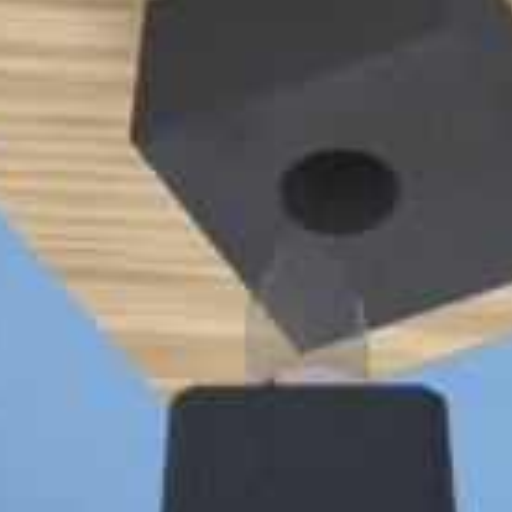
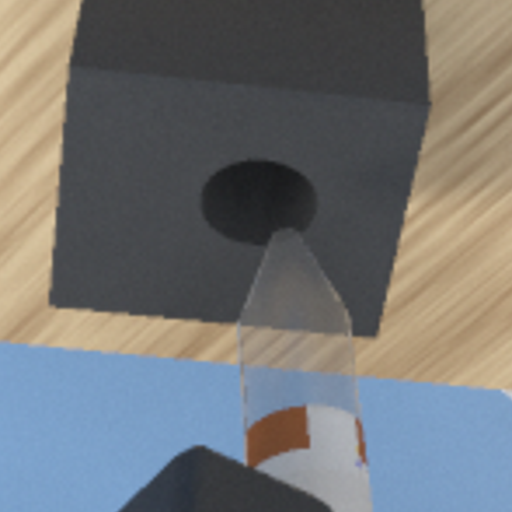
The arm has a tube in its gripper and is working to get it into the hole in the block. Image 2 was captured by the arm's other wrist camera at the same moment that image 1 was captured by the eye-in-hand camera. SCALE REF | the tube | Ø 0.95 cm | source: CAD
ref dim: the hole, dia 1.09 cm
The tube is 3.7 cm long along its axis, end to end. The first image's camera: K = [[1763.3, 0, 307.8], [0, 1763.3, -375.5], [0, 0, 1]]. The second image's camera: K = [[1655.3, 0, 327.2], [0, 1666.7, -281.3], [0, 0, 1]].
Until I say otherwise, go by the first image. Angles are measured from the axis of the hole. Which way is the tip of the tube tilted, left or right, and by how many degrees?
Left, 3 degrees

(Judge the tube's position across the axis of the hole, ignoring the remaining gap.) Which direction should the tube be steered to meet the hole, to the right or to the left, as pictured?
It should be steered to the right.

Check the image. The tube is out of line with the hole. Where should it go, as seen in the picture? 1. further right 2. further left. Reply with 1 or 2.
1

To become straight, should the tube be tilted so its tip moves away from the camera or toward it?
It should be tilted so its tip moves toward the camera.

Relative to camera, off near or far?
Near
